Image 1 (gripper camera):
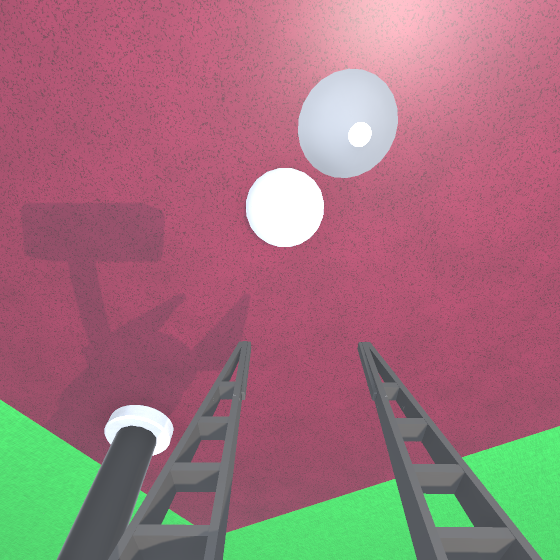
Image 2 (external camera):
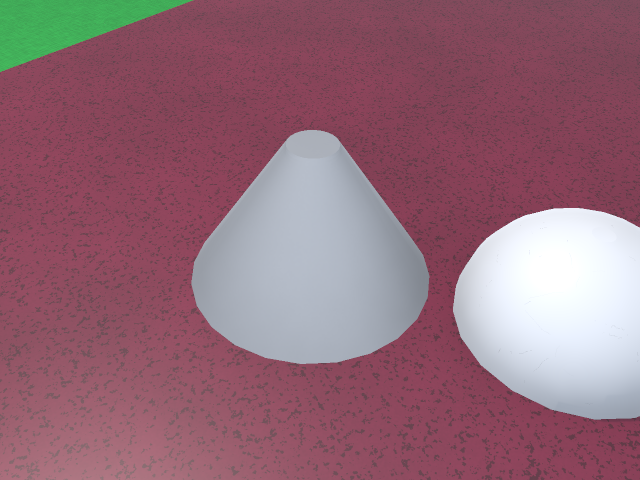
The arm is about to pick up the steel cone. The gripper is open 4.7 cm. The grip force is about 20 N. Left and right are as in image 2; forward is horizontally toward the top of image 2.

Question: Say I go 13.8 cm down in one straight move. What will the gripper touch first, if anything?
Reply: Nothing
